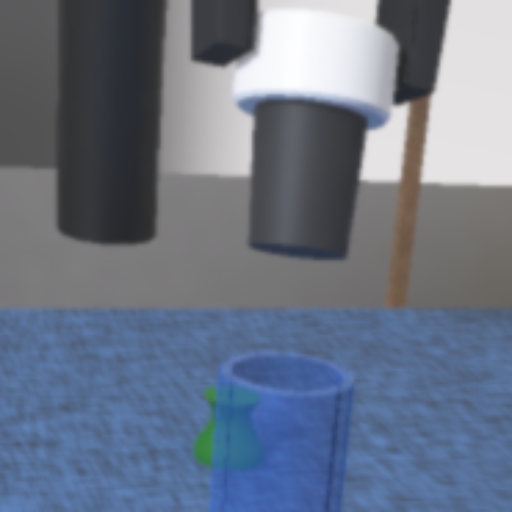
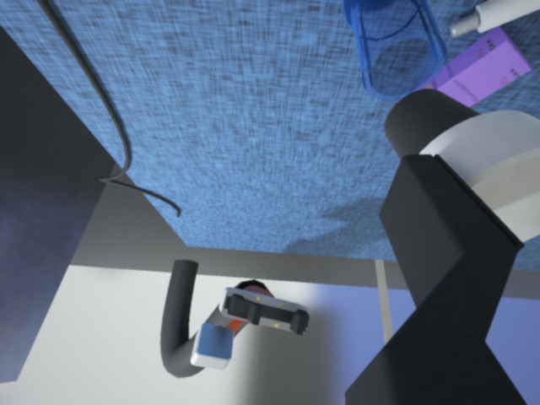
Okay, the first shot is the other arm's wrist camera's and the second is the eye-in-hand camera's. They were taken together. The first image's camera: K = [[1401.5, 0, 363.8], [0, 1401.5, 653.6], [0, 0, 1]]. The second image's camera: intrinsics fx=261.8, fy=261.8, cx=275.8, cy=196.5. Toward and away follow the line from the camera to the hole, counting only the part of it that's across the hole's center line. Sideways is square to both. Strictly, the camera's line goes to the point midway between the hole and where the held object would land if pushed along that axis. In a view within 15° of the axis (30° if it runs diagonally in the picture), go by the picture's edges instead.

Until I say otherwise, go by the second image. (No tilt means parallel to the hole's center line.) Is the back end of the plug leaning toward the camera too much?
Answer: Yes
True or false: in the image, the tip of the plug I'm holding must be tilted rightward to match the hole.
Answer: True
